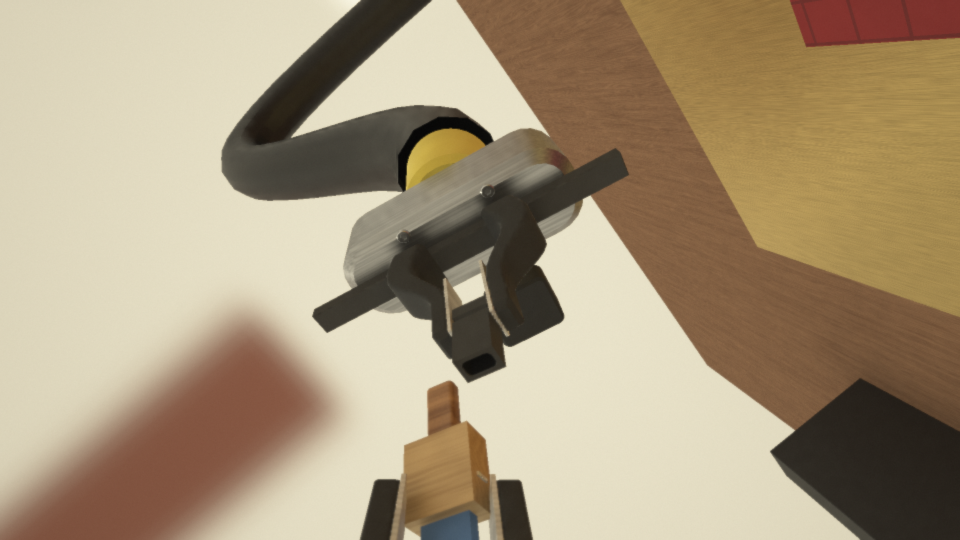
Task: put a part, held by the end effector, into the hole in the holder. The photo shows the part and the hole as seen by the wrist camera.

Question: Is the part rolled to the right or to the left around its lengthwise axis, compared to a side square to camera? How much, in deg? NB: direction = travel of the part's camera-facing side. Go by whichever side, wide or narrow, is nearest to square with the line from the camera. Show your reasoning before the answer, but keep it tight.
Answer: Across its tip, its midline runs from (429, 394) to (455, 383)
Square to the camera, that would run from (427, 390) to (457, 388)
So it's rolled about 29° to the left
Final answer: 29° left

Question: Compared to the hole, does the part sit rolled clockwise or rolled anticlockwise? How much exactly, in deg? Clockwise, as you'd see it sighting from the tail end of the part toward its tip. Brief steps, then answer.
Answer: Across its tip, its midline runs from (429, 394) to (455, 383)
Matched to the hole, that would run from (429, 394) to (455, 383)
So it's rolled about 0°
Final answer: 0°

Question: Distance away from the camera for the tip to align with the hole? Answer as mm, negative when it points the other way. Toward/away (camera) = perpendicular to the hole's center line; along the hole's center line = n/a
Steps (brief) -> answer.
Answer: Tip at (442, 389), hole at (479, 364)
Gap along the axis ≈ 2.6 mm
Pushed straight in, it lands at (442, 381)
Its miss has a component of 15.2 px further from the camera
Scale that way ≈ 2.94 px/mm
Offset = 15.2 / 2.94 = 5.2 mm
Final answer: -5.2

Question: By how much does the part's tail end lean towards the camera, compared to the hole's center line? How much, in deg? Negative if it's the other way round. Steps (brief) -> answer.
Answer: Tip at (442, 389)
30 mm back along its center line: (448, 508)
If it were straight, that would be at (440, 498)
The difference has a component of 11.2 px further from the camera
At about 3.0 px/mm, that's 11.2 / 3.0 = 3.7 mm
Its tail end leans asin(3.7 / 30) = 7° that way, so its tip points nearer to the camera
Final answer: -7

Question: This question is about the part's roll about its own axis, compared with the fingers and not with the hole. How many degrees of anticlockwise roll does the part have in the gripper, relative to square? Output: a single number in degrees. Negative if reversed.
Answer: 31

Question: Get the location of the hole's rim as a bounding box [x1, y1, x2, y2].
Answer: [462, 353, 496, 375]

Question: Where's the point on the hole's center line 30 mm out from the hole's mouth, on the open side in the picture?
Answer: (487, 468)

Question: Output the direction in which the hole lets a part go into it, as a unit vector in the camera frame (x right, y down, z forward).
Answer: [-0.05, -0.53, 0.85]
